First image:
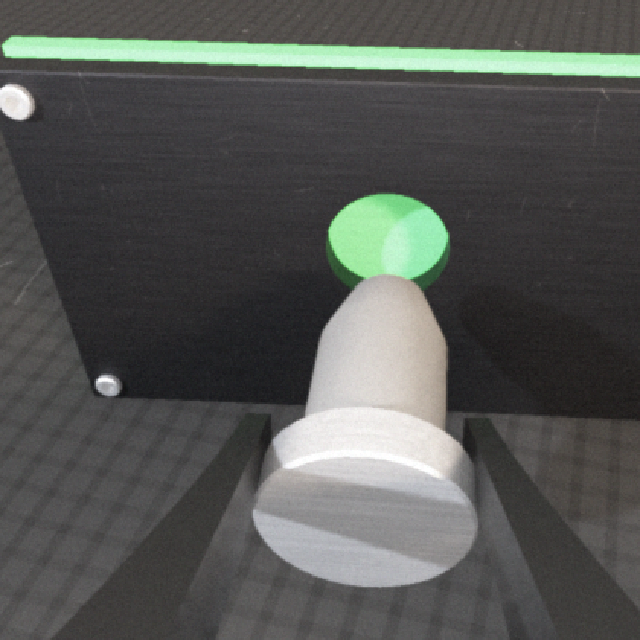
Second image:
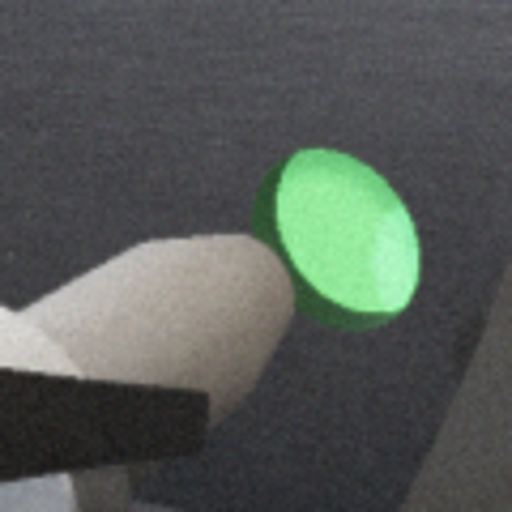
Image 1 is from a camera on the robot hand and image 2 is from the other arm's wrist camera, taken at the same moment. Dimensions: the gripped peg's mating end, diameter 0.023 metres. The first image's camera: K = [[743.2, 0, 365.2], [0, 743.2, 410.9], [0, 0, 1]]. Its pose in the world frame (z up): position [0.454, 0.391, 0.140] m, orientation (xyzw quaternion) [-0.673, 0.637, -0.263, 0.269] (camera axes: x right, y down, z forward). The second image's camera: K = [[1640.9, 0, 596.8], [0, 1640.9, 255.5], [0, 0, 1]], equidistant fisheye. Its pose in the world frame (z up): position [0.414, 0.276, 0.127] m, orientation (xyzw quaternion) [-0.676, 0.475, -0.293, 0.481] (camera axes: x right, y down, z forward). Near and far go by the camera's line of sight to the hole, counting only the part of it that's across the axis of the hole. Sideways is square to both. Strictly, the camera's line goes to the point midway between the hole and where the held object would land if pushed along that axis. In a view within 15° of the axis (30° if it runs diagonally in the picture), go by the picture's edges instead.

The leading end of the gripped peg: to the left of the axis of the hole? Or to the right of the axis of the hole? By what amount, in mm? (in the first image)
1 mm right
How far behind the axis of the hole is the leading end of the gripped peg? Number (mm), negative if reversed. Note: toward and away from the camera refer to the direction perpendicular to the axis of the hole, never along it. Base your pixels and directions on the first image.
-2
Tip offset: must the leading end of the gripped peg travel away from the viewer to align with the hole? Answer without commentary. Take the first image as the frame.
yes
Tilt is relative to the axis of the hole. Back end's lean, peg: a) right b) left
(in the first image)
b
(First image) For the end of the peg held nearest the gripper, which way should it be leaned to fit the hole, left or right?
right
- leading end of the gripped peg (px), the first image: (388,305)
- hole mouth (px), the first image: (387,249)
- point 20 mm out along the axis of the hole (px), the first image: (384,307)
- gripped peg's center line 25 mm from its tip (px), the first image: (378,396)
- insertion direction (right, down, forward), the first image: [0.05, -0.72, 0.70]
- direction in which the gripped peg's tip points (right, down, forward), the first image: [0.09, -0.71, 0.70]
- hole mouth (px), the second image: (332,241)
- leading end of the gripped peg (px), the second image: (246,289)
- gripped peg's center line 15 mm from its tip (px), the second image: (174,335)
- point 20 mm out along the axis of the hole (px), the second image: (253,297)
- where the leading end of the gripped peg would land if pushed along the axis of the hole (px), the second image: (335,227)
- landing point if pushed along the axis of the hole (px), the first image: (391,241)
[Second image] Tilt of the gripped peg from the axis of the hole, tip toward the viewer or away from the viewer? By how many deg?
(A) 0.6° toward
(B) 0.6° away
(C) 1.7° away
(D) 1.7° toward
D
